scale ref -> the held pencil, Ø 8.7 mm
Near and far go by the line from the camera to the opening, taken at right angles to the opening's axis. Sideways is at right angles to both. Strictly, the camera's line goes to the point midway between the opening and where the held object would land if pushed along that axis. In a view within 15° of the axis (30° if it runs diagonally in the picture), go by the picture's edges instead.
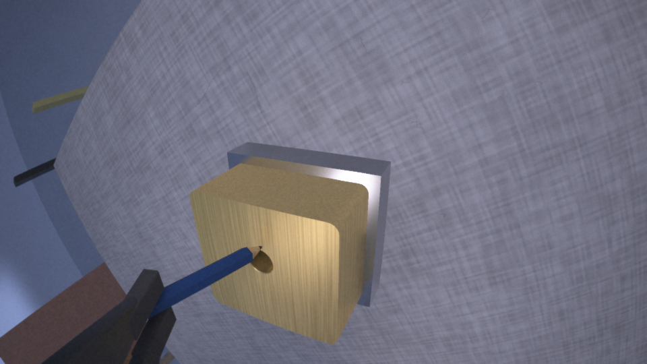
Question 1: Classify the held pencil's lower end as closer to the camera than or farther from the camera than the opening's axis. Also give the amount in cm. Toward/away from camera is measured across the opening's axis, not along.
0.99 cm closer

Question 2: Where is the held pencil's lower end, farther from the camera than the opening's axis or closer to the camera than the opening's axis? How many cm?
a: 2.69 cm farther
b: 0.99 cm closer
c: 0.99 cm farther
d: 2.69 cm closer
b

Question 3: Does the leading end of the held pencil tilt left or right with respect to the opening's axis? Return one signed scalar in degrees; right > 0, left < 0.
12

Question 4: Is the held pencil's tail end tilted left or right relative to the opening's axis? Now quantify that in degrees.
12° left

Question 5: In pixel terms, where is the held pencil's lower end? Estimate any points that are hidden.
(261,246)

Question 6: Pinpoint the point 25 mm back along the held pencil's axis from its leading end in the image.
(225,266)

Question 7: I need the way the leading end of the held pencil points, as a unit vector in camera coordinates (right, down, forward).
[0.53, -0.22, 0.82]

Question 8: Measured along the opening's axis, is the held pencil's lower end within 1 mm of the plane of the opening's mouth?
yes

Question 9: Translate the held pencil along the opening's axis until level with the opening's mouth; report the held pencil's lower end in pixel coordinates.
(262,246)

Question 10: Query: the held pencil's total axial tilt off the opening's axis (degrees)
12
